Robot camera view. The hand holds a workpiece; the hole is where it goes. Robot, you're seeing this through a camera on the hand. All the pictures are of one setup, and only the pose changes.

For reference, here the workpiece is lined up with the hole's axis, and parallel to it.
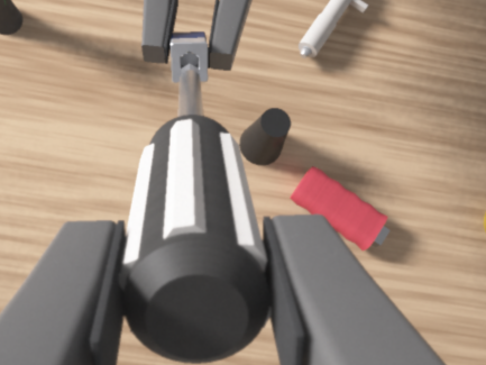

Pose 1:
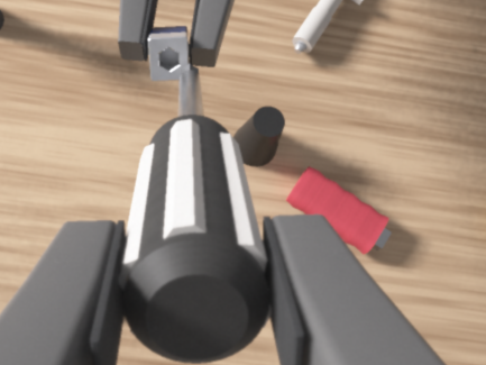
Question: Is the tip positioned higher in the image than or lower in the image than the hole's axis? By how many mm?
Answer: 4.0 mm lower

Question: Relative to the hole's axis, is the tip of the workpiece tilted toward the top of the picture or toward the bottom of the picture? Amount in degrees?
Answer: 0°
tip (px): (189, 73)
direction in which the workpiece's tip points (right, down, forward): [0.00, -0.45, 0.89]

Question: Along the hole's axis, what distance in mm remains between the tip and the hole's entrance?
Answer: Can't tell exactly when looking along the axis: roughly 0 to 15 mm. A side view would help.
